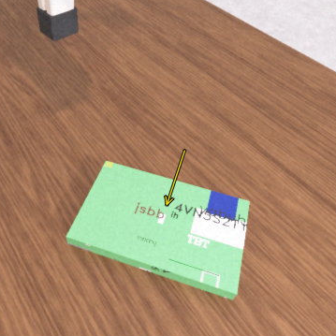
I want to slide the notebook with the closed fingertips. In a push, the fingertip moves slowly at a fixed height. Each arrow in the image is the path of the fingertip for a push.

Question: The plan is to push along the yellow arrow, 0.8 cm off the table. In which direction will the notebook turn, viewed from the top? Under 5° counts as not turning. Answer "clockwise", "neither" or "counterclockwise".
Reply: neither
